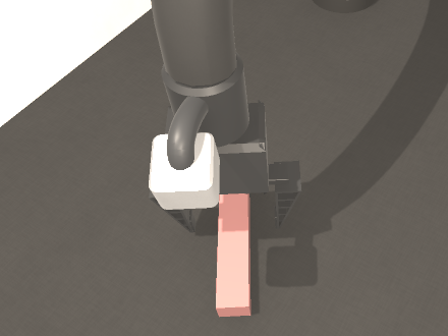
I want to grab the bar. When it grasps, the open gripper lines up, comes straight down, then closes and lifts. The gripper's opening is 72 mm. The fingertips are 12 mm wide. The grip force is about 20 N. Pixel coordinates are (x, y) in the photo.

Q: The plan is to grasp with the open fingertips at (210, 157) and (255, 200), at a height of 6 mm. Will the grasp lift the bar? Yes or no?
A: No
